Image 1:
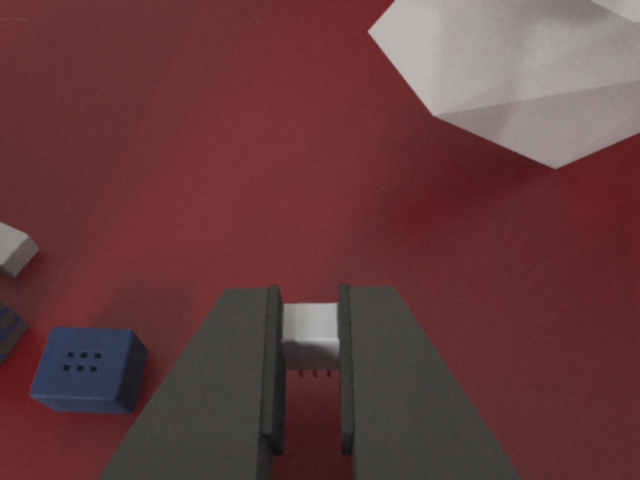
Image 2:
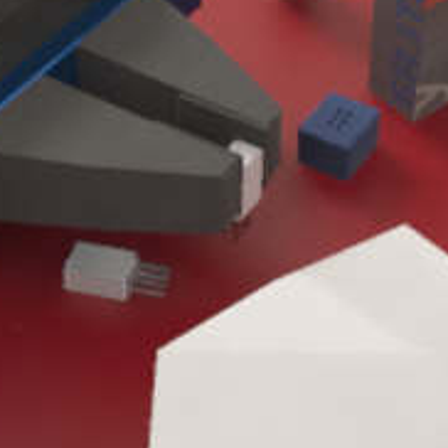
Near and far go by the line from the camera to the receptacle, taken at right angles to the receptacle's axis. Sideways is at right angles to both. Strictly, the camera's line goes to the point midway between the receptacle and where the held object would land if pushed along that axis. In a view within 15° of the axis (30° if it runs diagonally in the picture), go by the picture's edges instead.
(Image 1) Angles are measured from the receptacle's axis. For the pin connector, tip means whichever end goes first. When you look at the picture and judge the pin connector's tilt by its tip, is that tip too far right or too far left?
The tip is too far right.
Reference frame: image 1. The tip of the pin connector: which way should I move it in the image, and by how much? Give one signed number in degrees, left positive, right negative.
2°
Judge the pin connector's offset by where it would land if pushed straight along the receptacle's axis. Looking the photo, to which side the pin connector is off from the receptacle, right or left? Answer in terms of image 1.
Right
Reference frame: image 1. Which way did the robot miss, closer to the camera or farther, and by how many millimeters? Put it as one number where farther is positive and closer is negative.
-26 mm
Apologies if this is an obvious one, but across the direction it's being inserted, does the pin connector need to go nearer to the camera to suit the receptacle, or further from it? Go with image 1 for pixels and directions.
further
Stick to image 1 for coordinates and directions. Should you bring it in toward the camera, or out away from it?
Out away from it
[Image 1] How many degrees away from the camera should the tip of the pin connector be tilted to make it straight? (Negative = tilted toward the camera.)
2°
